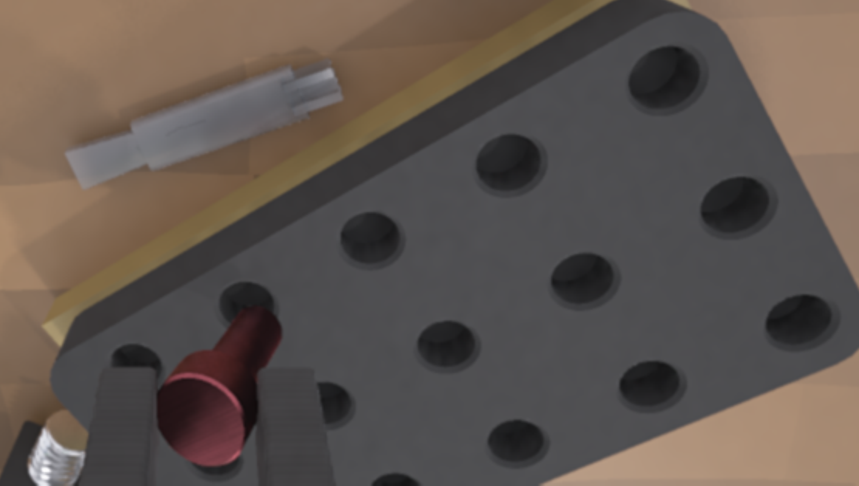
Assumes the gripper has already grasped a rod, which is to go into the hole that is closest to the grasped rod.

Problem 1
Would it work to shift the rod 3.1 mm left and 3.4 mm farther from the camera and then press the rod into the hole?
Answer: Not yet. Tilt the rod's rear end 16° right and 8° farther from the camera, pivoting on its tip. Then make that move, and guide it straight in.

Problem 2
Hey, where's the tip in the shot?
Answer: (258,329)

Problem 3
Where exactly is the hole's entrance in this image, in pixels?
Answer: (246,308)

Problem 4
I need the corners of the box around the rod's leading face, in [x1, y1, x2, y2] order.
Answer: [235, 305, 282, 352]

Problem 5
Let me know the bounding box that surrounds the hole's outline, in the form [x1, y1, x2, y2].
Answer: [218, 284, 274, 331]

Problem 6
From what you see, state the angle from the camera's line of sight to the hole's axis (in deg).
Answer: 35

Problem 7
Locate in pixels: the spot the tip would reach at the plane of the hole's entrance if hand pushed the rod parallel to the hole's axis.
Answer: (260,297)
